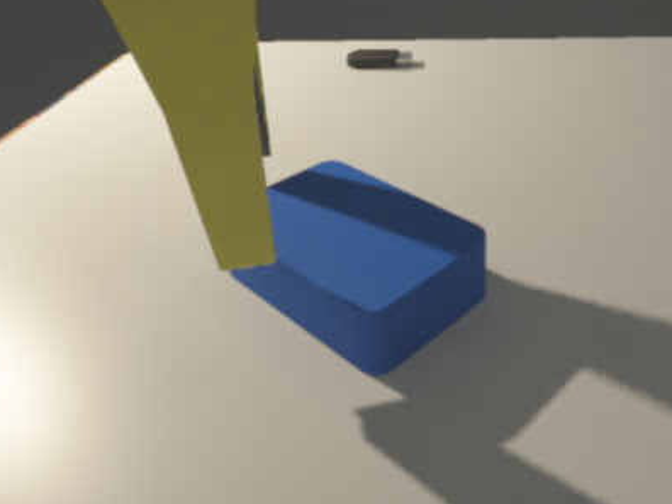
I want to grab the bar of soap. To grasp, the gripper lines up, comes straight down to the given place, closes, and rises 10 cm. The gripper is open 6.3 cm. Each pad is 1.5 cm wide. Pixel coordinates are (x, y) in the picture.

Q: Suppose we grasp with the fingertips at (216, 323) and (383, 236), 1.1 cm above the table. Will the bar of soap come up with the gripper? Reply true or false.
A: false
